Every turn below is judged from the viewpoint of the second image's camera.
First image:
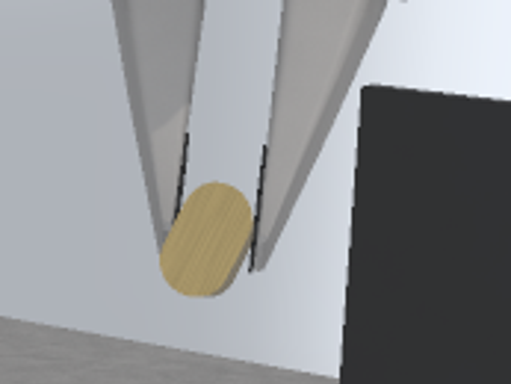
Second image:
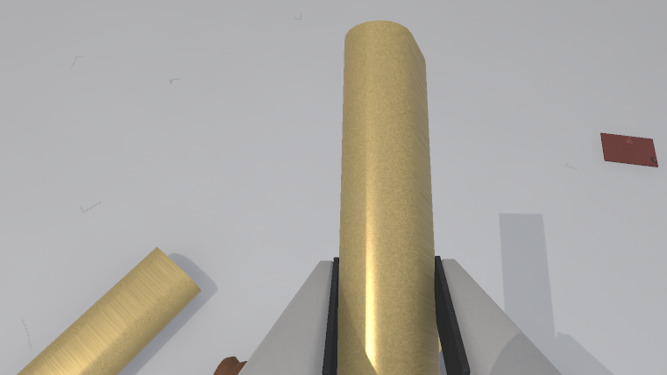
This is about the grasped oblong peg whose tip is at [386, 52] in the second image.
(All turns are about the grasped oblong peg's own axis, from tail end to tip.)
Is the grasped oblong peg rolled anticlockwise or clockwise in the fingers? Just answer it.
anticlockwise
